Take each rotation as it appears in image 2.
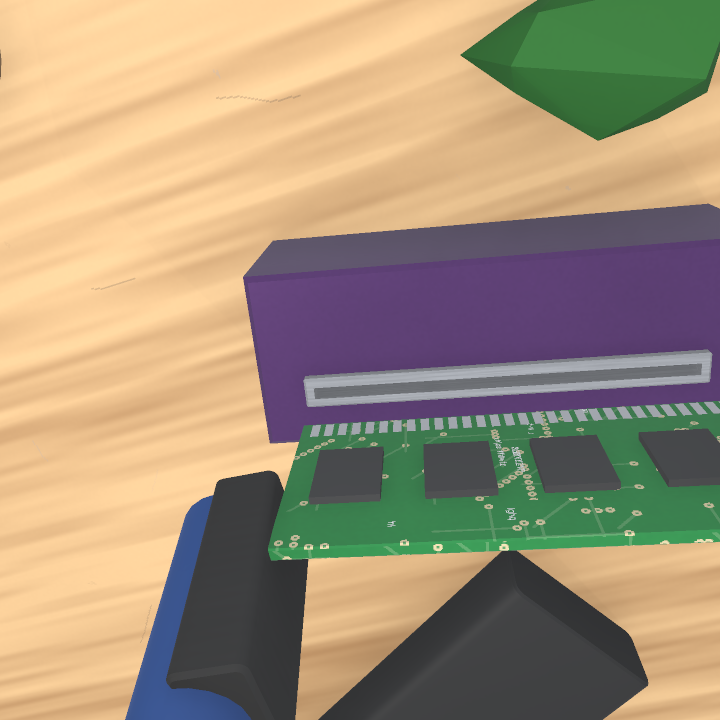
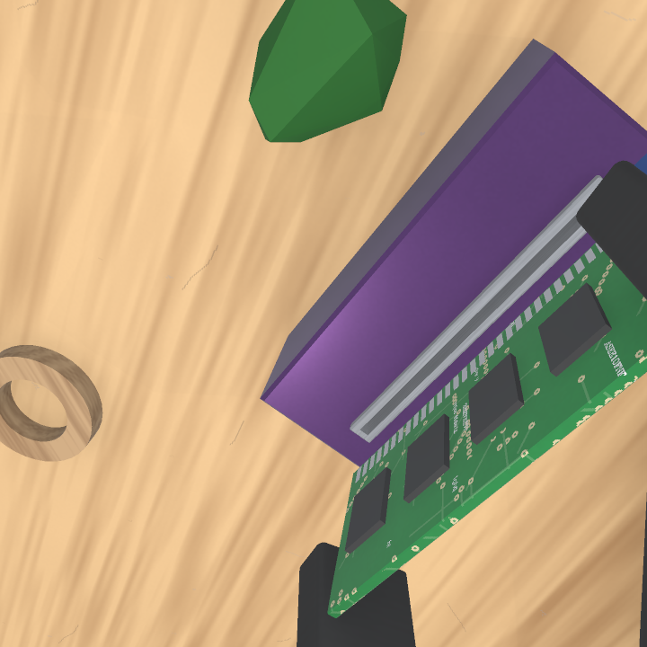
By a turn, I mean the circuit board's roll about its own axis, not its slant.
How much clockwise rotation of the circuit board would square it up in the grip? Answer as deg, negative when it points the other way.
-7
